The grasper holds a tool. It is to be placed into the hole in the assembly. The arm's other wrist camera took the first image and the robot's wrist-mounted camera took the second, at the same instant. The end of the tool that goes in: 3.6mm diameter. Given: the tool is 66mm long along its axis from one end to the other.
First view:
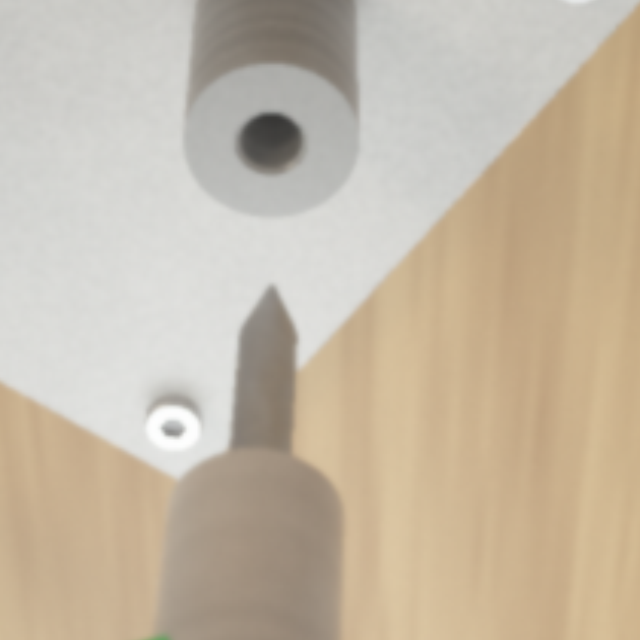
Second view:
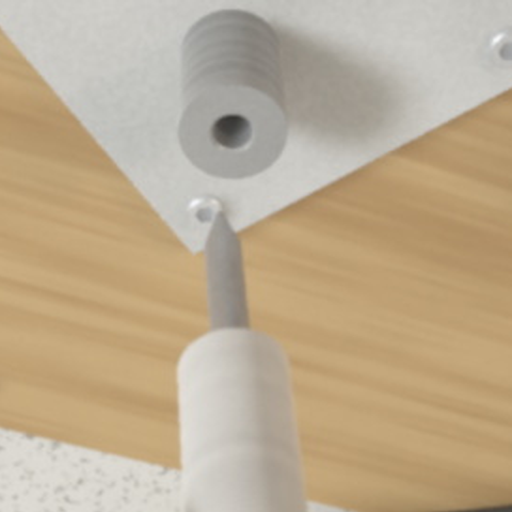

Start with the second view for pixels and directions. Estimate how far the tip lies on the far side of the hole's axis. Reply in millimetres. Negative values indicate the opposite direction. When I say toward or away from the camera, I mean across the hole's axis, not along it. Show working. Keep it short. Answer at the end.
The second view: tip at (219, 212), hole at (232, 133)
The first view: tip at (271, 287), hole at (271, 143)
Let g be the gap along the axis, d the offset away from the second view's camera, and s the offset to the right in the second view
s ≈ -1.5 mm
In the second view it looks 7.6 mm out along the axis: 0.55 g + 0.83 d + 0.01 s = 7.6
In the first view it looks 8.7 mm out along the axis: 0.53 g - 0.34 d - 0.78 s = 8.7
Solving: g = 14.1 mm, d = -0.2 mm
Answer: -0.2
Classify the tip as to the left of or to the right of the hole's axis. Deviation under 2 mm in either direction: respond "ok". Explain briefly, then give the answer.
Tip at (219, 212), hole at (232, 133)
Gap along the axis ≈ 14.1 mm
Pushed straight in, it lands at (218, 131)
Its miss has a component of 13.9 px to the left
Scale that way ≈ 9.49 px/mm
Offset = 13.9 / 9.49 = 1.5 mm
Answer: ok
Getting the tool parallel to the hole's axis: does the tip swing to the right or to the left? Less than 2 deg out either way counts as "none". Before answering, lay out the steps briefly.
Tip at (219, 212)
30 mm back along its center line: (238, 430)
If it were straight, that would be at (222, 431)
The difference has a component of 16.8 px to the right
At about 12.04 px/mm, that's 16.8 / 12.04 = 1.4 mm
Its back end leans asin(1.4 / 30) = 3° that way, so its tip points to the left
Answer: Right
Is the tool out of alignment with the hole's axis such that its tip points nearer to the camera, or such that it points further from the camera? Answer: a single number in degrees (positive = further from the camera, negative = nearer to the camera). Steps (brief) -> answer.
Tip at (219, 212)
30 mm back along its center line: (238, 430)
If it were straight, that would be at (222, 431)
The difference has a component of 0.9 px nearer to the camera
At about 8.41 px/mm, that's 0.9 / 8.41 = 0.1 mm
Its back end leans asin(0.1 / 30) = 0° that way
Answer: 0
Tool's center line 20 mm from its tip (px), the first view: (257, 488)
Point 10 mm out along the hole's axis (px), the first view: (268, 229)
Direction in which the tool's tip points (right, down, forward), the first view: [0.06, -0.67, 0.74]
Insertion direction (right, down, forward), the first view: [0.04, -0.70, 0.71]
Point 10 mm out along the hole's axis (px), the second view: (234, 189)
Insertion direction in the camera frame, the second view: [-0.02, -0.73, 0.69]
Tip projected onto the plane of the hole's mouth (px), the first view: (275, 162)
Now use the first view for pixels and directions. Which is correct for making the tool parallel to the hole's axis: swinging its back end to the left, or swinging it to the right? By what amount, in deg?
1 deg right
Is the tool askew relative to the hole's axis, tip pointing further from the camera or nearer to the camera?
Further
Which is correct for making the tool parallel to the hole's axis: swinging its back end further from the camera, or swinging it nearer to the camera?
Further
